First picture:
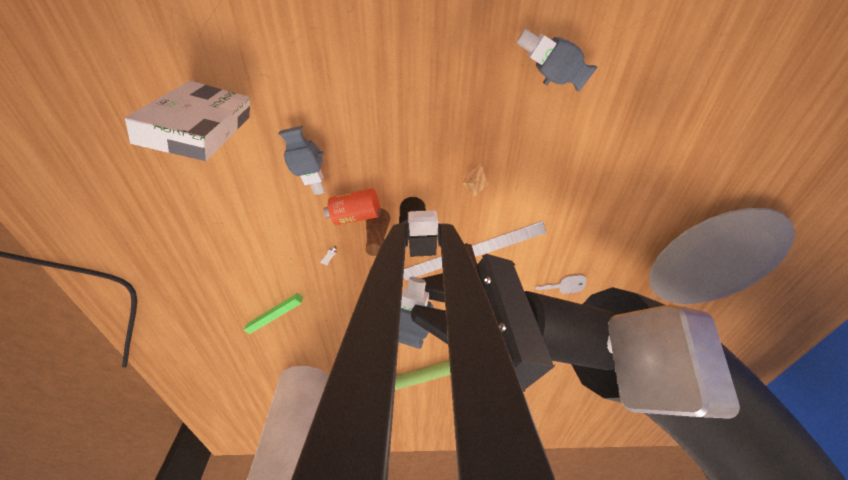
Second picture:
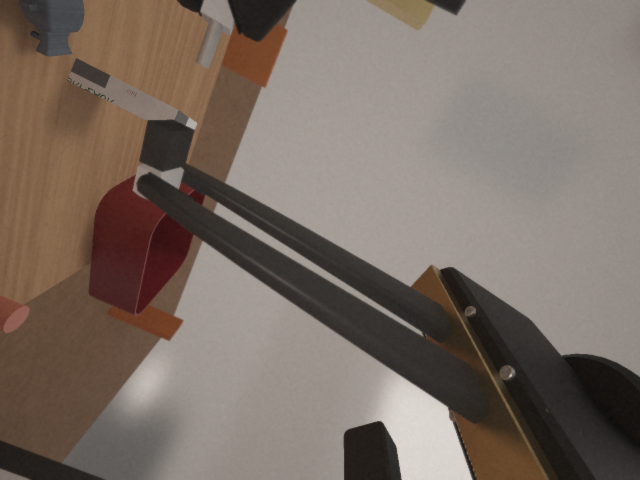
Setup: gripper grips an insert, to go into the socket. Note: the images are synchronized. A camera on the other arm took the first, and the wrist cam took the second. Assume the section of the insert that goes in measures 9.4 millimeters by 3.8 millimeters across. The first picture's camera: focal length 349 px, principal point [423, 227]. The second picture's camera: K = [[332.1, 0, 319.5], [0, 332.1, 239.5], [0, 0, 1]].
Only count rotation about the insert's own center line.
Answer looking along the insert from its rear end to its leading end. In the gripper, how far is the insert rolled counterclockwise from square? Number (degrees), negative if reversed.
22.1

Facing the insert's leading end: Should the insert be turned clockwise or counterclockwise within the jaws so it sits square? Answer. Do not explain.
counterclockwise

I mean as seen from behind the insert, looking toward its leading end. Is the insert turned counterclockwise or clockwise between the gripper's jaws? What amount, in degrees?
counterclockwise, 22.1 degrees
